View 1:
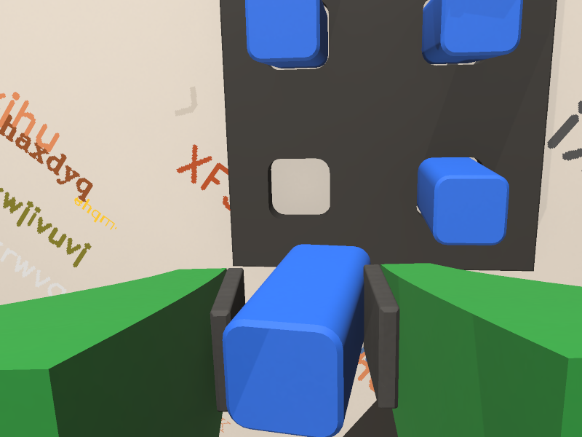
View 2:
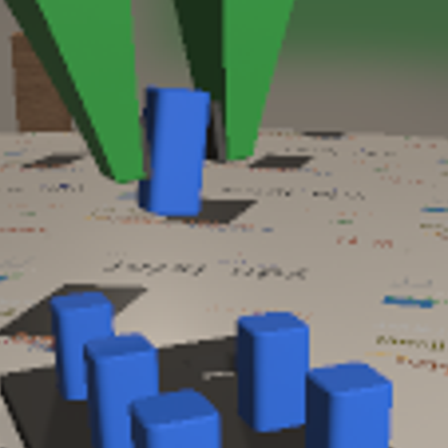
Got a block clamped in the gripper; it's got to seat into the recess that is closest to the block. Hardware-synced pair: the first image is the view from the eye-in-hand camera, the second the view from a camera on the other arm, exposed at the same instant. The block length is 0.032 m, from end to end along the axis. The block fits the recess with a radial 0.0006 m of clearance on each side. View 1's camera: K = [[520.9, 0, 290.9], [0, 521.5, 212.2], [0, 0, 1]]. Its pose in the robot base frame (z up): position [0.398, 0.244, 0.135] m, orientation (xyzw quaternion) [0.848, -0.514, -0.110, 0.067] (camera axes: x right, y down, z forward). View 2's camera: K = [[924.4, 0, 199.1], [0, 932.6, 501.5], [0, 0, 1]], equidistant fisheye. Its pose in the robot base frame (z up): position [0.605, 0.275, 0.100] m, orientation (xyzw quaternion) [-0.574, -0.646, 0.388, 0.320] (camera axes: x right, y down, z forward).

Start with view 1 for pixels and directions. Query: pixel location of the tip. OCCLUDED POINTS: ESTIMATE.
(329, 283)
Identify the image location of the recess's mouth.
(298, 189)
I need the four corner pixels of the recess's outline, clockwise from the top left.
(267, 158), (329, 158), (330, 219), (269, 219)
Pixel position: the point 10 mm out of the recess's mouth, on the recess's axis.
(294, 197)
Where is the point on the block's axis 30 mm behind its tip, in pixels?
(285, 372)
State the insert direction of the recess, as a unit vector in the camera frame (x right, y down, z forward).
[0.12, -0.23, 0.97]
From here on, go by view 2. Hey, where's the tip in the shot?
(167, 210)
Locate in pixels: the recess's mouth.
(217, 364)
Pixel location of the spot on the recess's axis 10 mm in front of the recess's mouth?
(216, 329)
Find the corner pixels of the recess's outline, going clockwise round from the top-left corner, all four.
(181, 359), (232, 351), (254, 369), (200, 378)
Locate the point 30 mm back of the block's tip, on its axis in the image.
(176, 97)
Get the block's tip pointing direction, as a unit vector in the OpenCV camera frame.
[-0.09, 0.88, 0.46]
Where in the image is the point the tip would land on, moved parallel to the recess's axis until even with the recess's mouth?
(174, 359)
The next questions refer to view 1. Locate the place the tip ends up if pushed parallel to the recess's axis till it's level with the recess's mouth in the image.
(337, 223)
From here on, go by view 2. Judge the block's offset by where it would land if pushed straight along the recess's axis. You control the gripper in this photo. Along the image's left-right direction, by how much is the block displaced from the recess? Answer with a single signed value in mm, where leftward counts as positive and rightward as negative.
+11.8 mm
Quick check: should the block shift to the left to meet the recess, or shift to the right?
It should shift to the right.
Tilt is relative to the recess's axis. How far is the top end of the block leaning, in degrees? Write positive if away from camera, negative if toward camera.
+2°
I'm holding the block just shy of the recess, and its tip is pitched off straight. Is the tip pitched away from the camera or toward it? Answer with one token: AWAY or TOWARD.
TOWARD
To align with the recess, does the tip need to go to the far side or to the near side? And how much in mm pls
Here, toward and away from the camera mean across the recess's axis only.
near side, 5.1 mm
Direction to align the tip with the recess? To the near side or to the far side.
near side
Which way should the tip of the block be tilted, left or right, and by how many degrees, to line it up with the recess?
Right, 7 degrees
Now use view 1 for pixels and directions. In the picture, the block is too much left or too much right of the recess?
Too much right
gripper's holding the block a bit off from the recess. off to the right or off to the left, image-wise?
to the right
